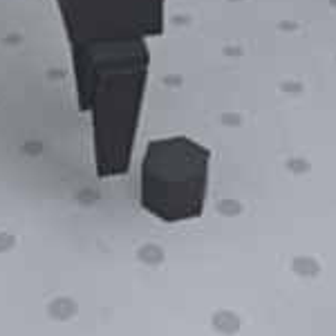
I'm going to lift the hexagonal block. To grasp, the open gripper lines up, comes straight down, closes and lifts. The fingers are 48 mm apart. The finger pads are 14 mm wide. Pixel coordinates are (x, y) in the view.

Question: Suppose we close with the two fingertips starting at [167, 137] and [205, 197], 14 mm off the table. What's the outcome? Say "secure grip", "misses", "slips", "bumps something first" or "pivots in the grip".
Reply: secure grip
